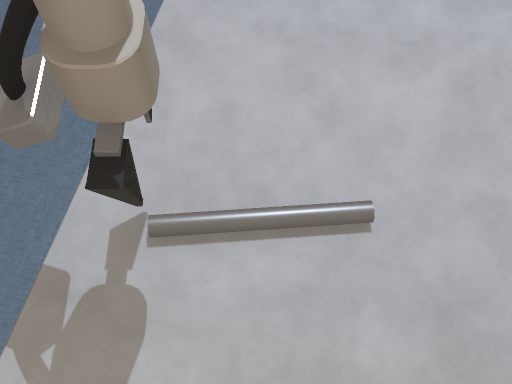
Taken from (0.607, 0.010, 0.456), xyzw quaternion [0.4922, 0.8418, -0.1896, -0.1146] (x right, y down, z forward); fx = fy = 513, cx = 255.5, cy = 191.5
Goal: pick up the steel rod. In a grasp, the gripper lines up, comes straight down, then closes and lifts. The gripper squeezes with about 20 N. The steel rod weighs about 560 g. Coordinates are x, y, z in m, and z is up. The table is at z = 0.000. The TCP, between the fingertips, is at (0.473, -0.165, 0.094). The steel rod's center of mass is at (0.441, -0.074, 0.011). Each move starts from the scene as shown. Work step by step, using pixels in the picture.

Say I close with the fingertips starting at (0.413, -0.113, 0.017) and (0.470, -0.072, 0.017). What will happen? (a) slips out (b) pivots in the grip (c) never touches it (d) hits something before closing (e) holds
Open fingertips: (239, 174) and (247, 242)
Their height above the table: 0.017 m
Way in: clear.
The fingers overlap it by 0.004 m from their tips.
They meet a corner or a slope.
That's too steep for friction to hold.
Answer: a

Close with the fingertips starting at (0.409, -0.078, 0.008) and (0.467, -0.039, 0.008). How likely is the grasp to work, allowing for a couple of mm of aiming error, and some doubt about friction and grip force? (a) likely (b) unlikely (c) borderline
Open fingertips: (273, 191) and (280, 260)
Their height above the table: 0.008 m
Way in: clear.
The fingers overlap it by 0.013 m from their tips.
Width at the pads: 0.020 m
Once gripped, the pads press on it head-on.
Weight: about 560 g
Center of mass: (261, 218), 0.014 m horizontally from the middle of where it's gripped
The pads can hold that.
Answer: a

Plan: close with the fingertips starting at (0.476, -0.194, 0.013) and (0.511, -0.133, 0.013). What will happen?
Open fingertips: (133, 190) and (166, 250)
Their height above the table: 0.013 m
Way in: clear.
The fingers overlap it by 0.008 m from their tips.
They only catch its edge, so the first finger pushes it aside.
Answer: A finger catches its edge, and pushes it aside.

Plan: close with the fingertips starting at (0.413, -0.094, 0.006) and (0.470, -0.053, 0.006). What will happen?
Open fingertips: (257, 188) and (265, 256)
Their height above the table: 0.006 m
Way in: clear.
The fingers overlap it by 0.015 m from their tips.
Width at the pads: 0.020 m
Once gripped, the pads press on it head-on.
Weight: about 560 g
Center of mass: (261, 218), 0.001 m horizontally from the middle of where it's gripped
The pads can hold that.
Answer: It's held firmly, and lifts cleanly.

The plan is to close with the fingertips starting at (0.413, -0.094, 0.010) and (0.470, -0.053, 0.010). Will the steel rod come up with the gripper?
Open fingertips: (257, 186) and (265, 255)
Their height above the table: 0.010 m
Way in: clear.
The fingers overlap it by 0.011 m from their tips.
Width at the pads: 0.020 m
Once gripped, the pads press on it head-on.
Weight: about 560 g
Center of mass: (261, 218), 0.002 m horizontally from the middle of where it's gripped
The pads can hold that.
Answer: Yes.

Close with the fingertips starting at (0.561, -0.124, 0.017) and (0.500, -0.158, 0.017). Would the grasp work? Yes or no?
Open fingertips: (142, 302) and (150, 226)
Their height above the table: 0.017 m
Way in: a finger hits the steel rod at (147, 222).
Answer: No
